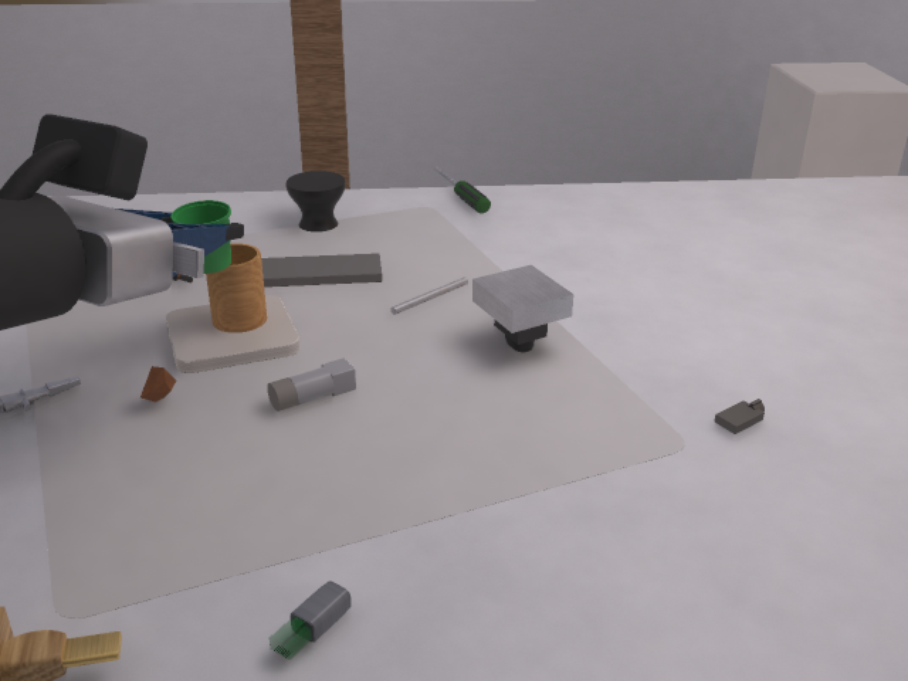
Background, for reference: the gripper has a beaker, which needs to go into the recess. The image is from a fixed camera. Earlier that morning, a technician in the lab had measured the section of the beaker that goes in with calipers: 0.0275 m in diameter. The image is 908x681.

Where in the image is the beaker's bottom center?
(210, 263)
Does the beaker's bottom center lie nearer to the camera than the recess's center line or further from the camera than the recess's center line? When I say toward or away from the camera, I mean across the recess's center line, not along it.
nearer
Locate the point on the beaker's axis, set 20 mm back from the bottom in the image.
(205, 236)
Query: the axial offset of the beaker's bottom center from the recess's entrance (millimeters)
1
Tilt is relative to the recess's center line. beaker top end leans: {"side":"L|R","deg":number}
{"side":"L","deg":2}
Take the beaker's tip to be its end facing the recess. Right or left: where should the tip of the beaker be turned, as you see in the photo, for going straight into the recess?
left
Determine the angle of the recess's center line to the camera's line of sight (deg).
66
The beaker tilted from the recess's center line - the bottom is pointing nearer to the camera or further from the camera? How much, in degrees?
2 degrees further
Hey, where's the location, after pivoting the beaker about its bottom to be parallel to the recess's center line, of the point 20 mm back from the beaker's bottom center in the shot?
(206, 235)
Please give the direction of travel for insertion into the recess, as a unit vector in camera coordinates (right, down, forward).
[-0.01, 0.87, 0.50]
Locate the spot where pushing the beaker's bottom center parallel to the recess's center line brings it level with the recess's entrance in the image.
(210, 264)
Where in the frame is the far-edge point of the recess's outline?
(230, 244)
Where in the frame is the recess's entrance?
(232, 254)
